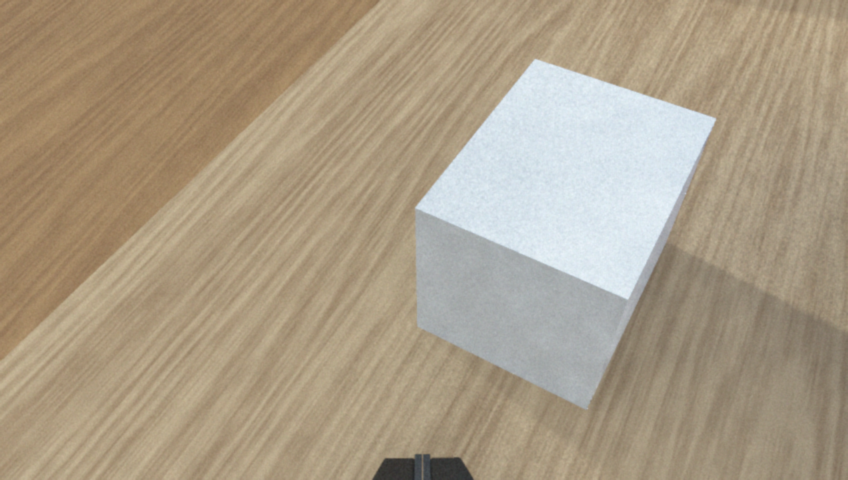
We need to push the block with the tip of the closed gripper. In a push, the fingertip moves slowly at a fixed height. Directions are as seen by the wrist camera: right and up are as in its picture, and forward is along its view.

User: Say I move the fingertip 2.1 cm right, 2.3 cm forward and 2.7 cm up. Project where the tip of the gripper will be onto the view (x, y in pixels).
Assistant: (515, 322)

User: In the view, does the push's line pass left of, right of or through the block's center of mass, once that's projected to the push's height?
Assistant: Through it

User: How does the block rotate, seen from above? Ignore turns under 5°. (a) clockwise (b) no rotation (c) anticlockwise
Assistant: b
